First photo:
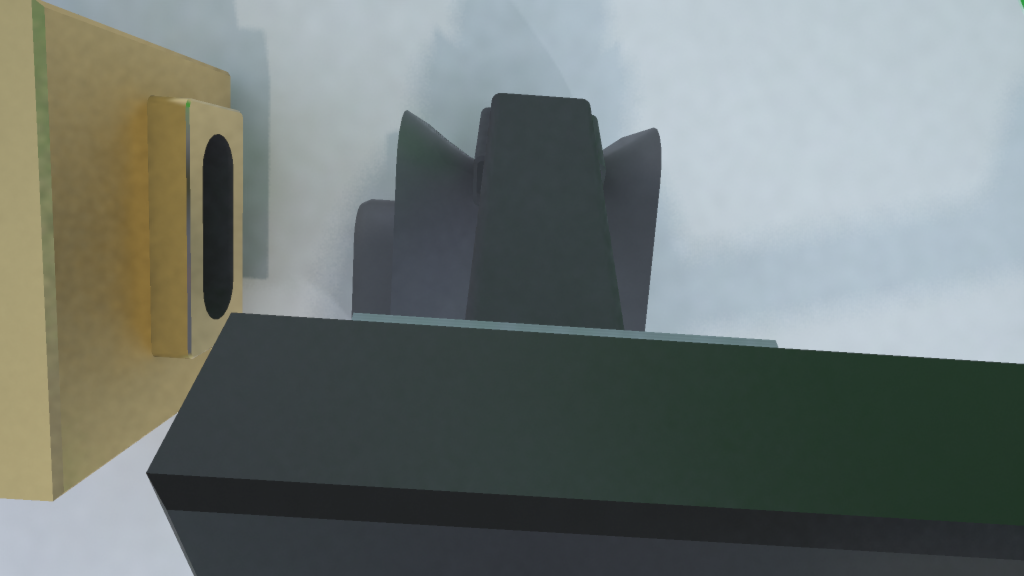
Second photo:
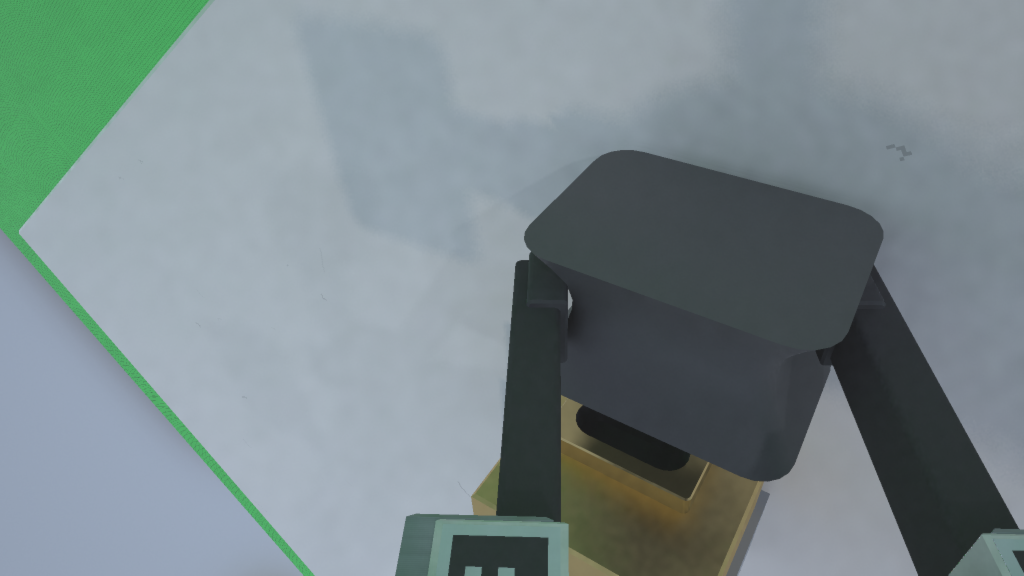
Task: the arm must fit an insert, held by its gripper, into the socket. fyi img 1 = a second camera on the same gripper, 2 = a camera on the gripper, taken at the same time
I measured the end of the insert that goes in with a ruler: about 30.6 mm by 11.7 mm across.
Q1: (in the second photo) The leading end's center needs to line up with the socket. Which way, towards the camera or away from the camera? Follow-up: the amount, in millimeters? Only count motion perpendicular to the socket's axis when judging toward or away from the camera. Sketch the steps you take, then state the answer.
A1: The second photo: leading end at [673, 387], socket at [631, 434]
The first photo: leading end at [359, 288], socket at [218, 228]
Let g be the gap along the axis, d the offset away from the second photo's camera, and s the offset to the right in the second photo
s ≈ 8.2 mm
In the second photo it looks 11.9 mm out along the axis: 0.6 g + 0.8 d - 0.03 s = 11.9
In the first photo it looks 22.3 mm out along the axis: 0.92 g + 0.35 d + 0.15 s = 22.3
Solving: g = 24.0 mm, d = -2.8 mm
=> 2.8 mm away
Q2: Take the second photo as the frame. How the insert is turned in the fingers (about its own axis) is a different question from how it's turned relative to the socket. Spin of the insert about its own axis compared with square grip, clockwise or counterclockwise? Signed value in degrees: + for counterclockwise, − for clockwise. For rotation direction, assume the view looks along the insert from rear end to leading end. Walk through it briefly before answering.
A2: Across its leading end, its midline runs from [616, 363] to [734, 412]
Square in the fingers, that would run from [610, 386] to [737, 388]
So it's rolled about 30° clockwise
=> -30
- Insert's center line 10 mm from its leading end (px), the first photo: [418, 292]
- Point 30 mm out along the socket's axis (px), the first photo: [398, 240]
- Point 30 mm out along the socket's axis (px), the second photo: [641, 354]
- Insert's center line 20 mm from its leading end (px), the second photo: [684, 325]
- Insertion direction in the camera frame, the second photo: [0.04, 0.75, 0.66]
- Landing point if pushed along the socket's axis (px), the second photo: [662, 448]
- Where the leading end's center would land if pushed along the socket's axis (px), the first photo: [219, 279]
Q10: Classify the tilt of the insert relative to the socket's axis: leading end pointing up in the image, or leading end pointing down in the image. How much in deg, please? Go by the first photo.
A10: 0°
